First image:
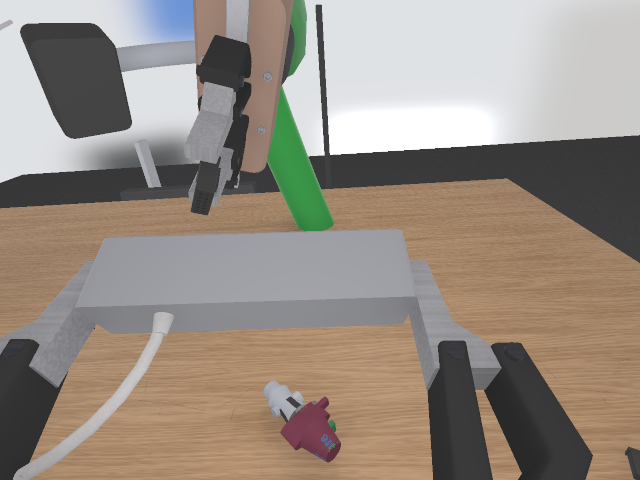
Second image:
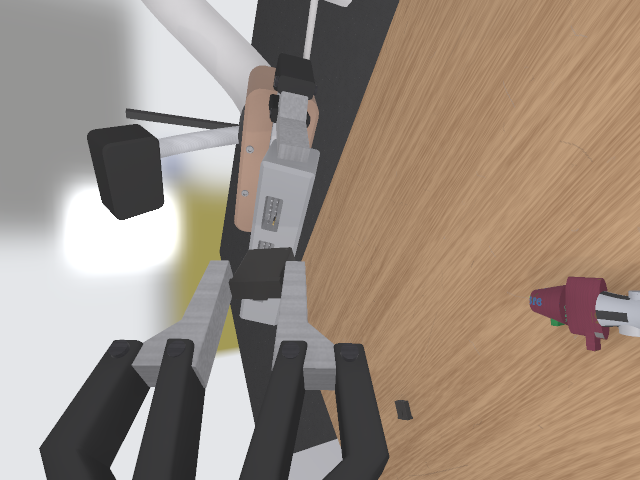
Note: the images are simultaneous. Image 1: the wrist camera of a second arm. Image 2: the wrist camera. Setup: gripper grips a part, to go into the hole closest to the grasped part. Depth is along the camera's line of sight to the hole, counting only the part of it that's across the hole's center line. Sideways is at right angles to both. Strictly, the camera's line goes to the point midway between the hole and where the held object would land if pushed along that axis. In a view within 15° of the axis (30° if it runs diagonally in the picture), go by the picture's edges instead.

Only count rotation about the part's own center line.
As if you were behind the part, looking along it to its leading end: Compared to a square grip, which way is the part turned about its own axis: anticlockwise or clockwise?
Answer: anticlockwise
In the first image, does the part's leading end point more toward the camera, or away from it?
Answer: toward
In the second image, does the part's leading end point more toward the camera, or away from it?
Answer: away
